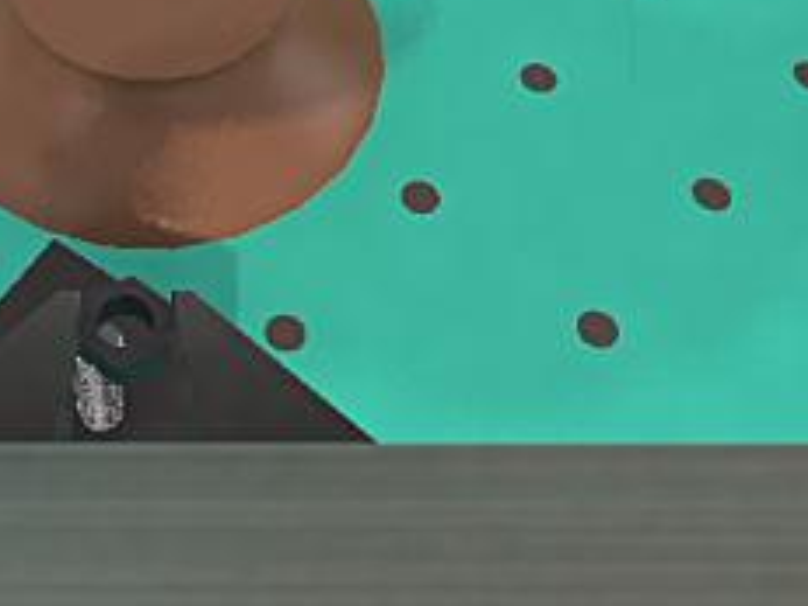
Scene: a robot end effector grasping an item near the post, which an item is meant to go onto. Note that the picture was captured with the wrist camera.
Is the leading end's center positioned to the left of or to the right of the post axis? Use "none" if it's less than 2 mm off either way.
Right
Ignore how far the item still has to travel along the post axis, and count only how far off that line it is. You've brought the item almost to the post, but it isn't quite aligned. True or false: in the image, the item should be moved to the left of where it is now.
True
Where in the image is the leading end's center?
(124, 340)
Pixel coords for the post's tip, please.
(97, 343)
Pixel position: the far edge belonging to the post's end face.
(96, 320)
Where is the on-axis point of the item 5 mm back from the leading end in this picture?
(125, 326)
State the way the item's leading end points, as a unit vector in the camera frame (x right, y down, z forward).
[-0.01, 0.46, 0.89]
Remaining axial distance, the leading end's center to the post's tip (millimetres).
2 mm
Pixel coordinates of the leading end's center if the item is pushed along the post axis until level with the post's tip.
(124, 347)
